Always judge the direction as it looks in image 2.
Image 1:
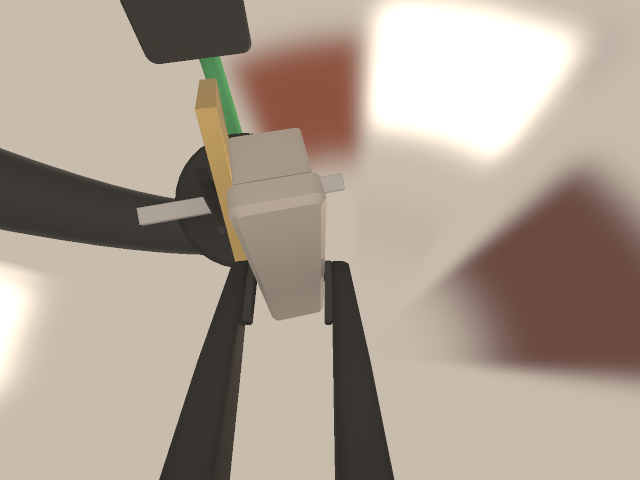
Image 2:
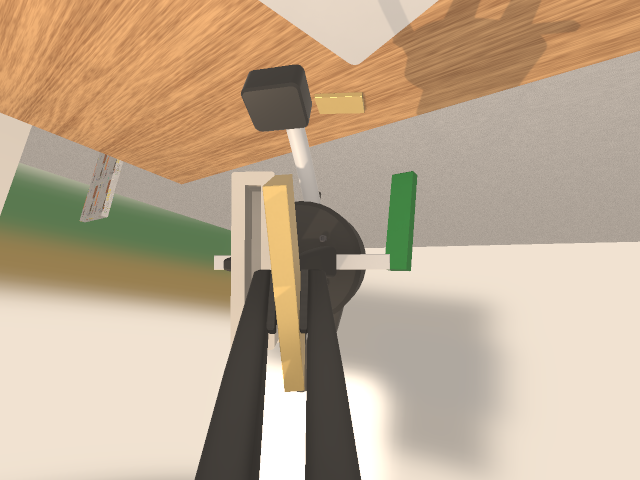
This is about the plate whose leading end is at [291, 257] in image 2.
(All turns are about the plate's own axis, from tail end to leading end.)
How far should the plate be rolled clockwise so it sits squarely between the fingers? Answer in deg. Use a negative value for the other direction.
3.0
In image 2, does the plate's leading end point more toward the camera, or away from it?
Away
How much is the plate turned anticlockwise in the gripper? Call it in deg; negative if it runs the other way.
3.0
